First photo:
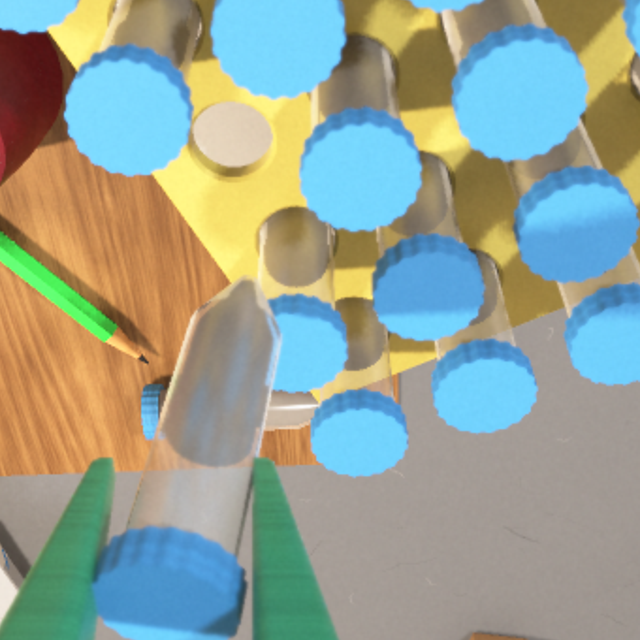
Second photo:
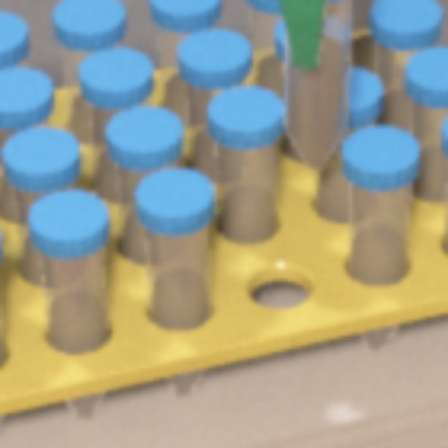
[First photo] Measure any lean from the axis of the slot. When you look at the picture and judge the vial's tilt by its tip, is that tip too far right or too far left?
The tip is too far right.

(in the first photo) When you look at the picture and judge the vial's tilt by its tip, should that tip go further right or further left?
The tip should go further left.

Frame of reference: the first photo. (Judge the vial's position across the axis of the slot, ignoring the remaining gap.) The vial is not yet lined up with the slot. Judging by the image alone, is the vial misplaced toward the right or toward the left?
Toward the right

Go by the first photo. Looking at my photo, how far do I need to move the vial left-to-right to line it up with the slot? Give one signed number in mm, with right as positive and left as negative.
-5 mm

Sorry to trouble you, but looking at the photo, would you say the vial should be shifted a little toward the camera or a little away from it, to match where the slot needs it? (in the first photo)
toward

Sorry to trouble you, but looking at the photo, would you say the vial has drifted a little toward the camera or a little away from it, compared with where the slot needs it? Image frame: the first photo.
away

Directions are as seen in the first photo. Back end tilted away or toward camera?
away

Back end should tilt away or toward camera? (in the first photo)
toward

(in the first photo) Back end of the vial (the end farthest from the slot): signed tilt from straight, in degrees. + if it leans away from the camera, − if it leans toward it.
3°
